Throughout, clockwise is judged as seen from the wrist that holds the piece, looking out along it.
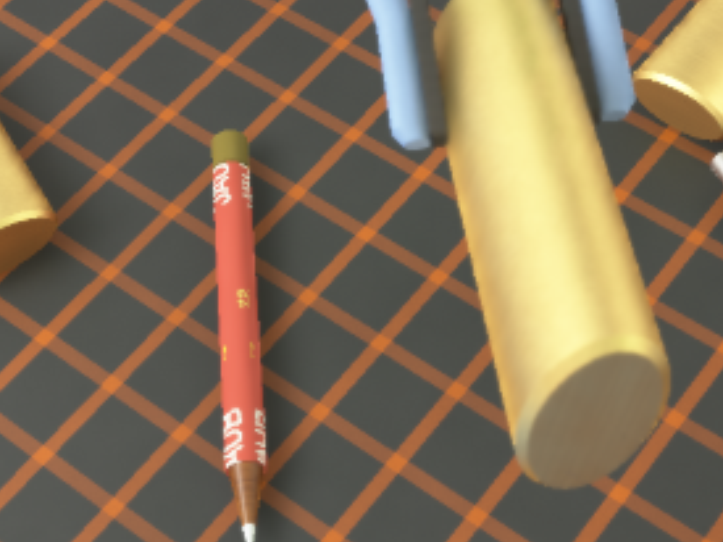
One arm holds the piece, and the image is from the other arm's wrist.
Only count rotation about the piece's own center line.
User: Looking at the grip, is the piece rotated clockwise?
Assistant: No
